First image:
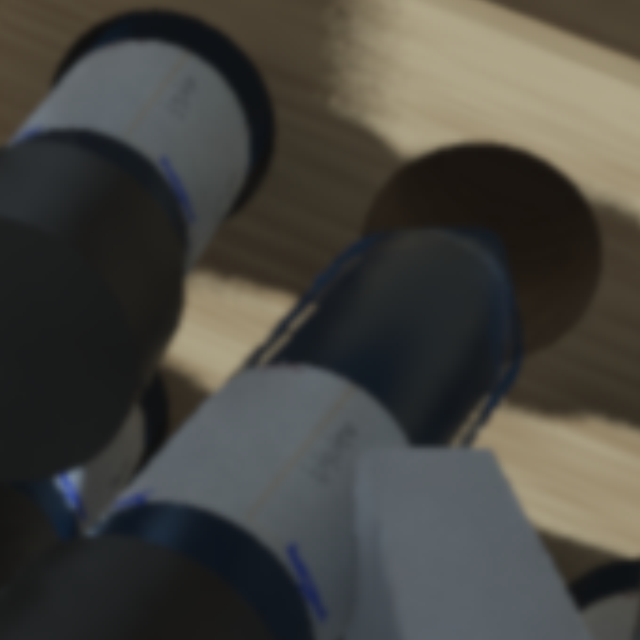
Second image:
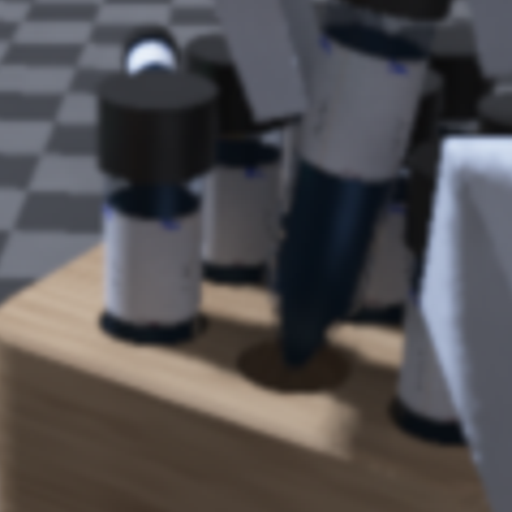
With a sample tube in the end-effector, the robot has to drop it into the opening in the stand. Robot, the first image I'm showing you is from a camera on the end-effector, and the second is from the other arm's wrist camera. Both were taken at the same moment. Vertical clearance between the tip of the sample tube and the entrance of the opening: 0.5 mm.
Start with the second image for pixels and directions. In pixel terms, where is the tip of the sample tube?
(293, 365)
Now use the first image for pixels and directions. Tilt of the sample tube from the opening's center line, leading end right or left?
right
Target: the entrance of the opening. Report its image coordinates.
(479, 255)
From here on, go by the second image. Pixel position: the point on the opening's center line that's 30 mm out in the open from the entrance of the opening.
(305, 180)
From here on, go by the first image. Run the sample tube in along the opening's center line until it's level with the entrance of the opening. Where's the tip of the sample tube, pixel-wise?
(481, 248)
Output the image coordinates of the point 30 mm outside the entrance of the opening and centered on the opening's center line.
(408, 448)
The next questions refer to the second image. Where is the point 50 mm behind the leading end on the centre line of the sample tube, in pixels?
(373, 51)
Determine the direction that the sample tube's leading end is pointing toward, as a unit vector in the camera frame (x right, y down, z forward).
[-0.14, 0.88, 0.45]
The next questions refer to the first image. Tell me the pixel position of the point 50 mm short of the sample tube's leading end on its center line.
(200, 605)
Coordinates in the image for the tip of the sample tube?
(480, 251)
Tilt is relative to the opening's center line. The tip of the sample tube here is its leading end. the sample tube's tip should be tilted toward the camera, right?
no
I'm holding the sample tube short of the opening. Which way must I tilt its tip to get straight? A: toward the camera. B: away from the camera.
B
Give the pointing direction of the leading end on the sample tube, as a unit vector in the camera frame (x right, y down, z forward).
[0.47, -0.53, 0.71]
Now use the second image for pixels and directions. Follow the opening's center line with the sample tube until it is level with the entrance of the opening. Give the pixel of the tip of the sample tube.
(292, 368)
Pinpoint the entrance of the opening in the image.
(293, 366)
